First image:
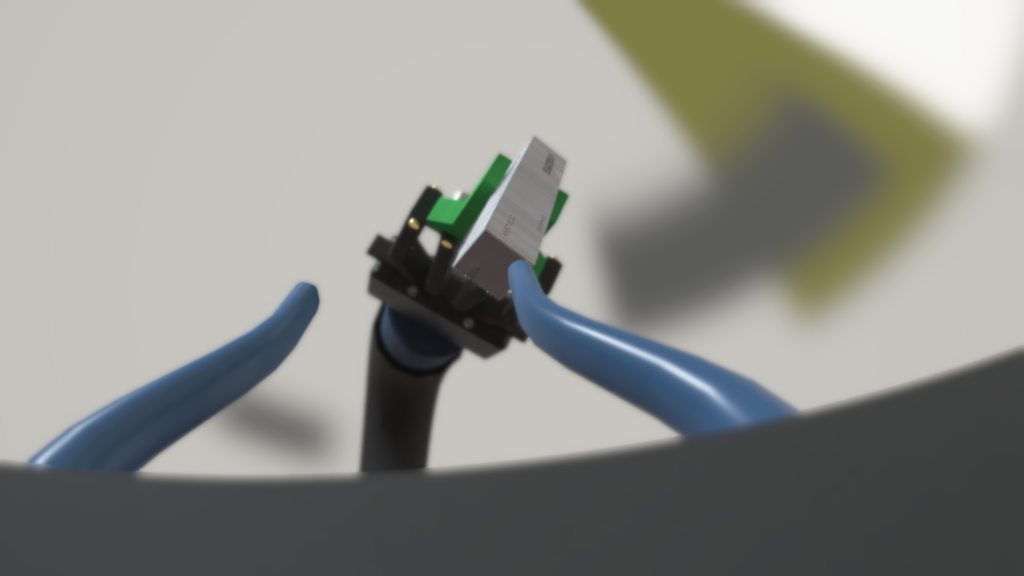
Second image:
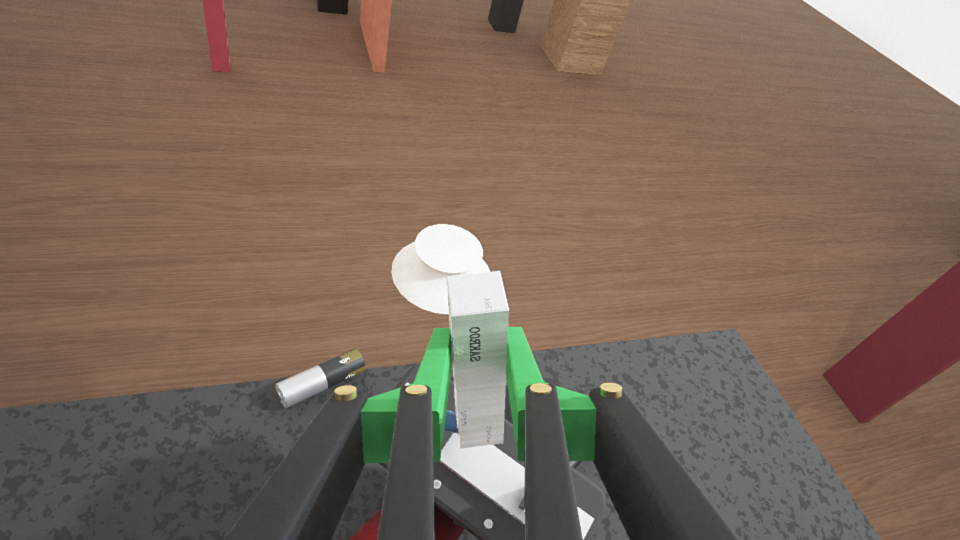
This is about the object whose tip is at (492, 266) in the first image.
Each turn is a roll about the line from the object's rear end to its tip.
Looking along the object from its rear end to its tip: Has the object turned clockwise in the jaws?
no
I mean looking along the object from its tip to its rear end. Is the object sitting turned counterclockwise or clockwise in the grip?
clockwise
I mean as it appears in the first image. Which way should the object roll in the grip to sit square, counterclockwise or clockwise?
counterclockwise
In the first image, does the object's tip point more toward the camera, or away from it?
toward
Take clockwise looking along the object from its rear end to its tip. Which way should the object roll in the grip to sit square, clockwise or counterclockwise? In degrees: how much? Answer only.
clockwise, 7 degrees
